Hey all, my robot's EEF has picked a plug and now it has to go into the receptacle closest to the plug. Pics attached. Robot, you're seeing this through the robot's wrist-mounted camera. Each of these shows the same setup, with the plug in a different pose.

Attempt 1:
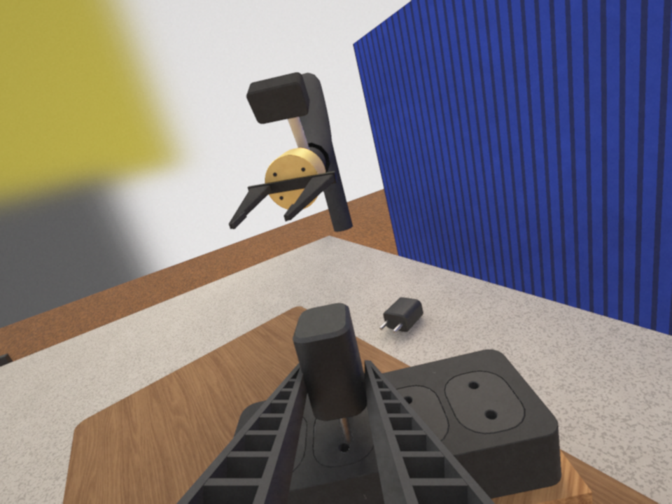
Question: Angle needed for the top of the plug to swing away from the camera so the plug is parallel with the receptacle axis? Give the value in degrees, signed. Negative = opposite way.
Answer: -5

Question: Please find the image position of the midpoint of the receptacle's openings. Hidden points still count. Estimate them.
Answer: [343, 429]

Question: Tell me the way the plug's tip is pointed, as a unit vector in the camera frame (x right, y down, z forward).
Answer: [0.22, 0.95, 0.22]

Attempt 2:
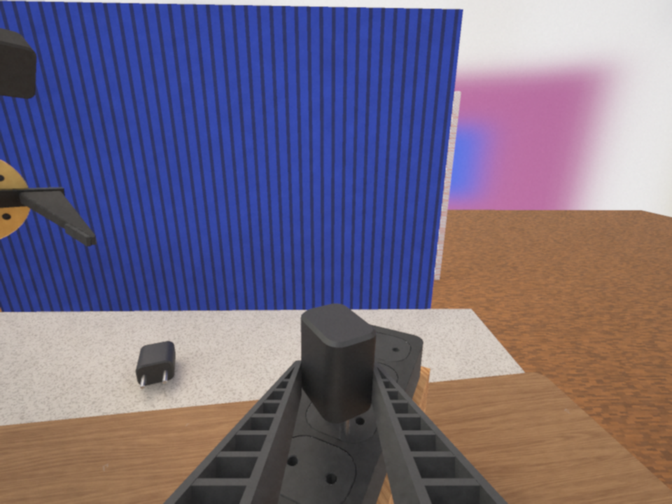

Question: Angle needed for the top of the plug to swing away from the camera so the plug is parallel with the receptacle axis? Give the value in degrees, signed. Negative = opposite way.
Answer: -1

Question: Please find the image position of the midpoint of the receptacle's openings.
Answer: [343, 414]

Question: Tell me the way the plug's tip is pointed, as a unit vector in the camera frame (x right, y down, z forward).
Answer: [-0.03, 0.95, 0.31]

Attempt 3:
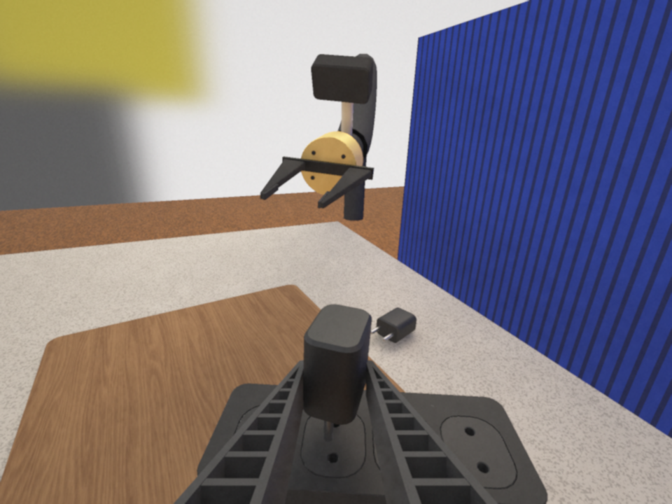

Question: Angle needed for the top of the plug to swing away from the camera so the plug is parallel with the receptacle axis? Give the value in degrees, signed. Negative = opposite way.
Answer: 0

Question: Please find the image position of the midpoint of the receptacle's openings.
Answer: [334, 439]

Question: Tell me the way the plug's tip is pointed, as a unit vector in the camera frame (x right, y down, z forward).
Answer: [-0.05, 0.93, 0.36]

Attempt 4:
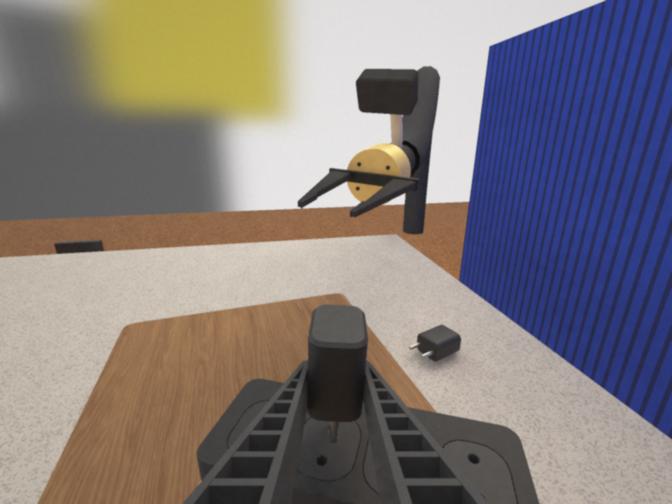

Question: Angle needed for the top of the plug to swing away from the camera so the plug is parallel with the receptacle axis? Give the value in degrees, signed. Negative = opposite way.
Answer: 0

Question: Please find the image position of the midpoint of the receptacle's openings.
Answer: [327, 442]

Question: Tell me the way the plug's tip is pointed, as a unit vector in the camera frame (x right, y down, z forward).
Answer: [-0.04, 0.94, 0.33]
